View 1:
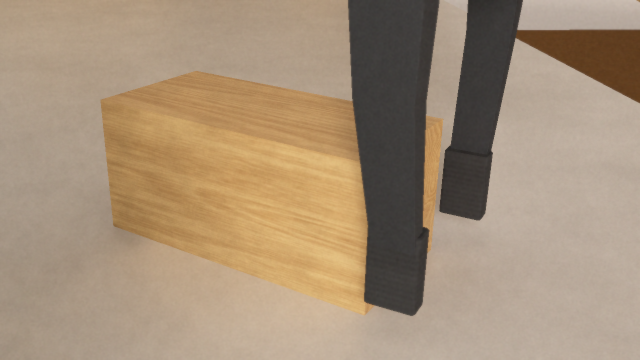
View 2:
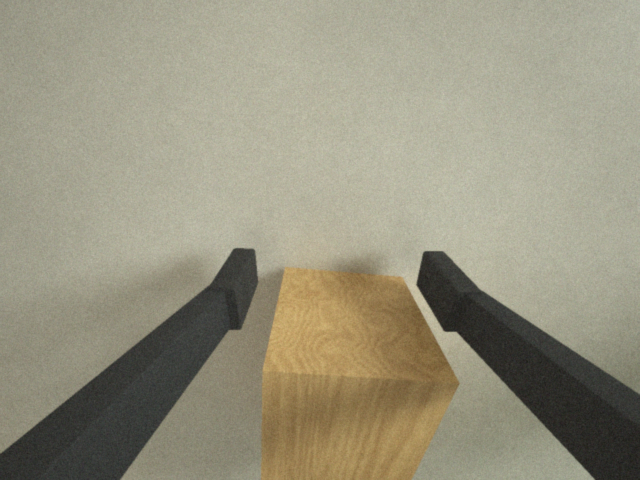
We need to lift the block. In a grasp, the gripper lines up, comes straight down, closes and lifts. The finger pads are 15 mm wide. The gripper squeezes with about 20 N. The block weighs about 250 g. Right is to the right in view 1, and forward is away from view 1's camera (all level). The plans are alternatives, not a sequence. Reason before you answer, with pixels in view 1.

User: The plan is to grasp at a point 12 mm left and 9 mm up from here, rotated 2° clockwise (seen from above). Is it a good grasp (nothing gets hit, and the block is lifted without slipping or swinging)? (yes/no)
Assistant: Open fingertips: (360, 270) and (435, 196)
Their height above the table: 22 mm
Way in: clear.
The fingers overlap it by 35 mm from their tips.
Width at the pads: 58 mm
Once gripped, the pads press on it head-on.
Weight: about 250 g
Center of mass: (268, 175), 61 mm horizontally from the middle of where it's gripped
The pads can hold that.
Answer: yes

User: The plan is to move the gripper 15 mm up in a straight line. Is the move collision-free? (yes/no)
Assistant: Path of the gripper's tip: (431, 252) to (435, 216)
Height above the table: 13 mm to 28 mm
Nothing is in the way.
Answer: yes

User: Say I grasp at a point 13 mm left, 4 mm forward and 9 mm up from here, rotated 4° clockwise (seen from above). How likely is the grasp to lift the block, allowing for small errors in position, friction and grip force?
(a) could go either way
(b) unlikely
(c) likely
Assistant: Open fingertips: (351, 264) and (433, 194)
Their height above the table: 22 mm
Way in: clear.
The fingers overlap it by 35 mm from their tips.
Width at the pads: 57 mm
Once gripped, the pads press on it head-on.
Weight: about 250 g
Center of mass: (268, 175), 60 mm horizontally from the middle of where it's gripped
The pads can hold that.
Answer: c

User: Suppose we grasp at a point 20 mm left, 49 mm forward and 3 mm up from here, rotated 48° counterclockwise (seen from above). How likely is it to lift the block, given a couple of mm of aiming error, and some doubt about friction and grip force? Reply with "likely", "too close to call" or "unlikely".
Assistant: Open fingertips: (340, 163) and (407, 226)
Their height above the table: 15 mm
Way in: a finger hits the block at (396, 130).
Answer: unlikely

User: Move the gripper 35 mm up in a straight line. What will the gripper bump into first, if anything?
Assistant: Path of the gripper's tip: (431, 252) to (439, 166)
Height above the table: 13 mm to 47 mm
Nothing is in the way.
Answer: Nothing
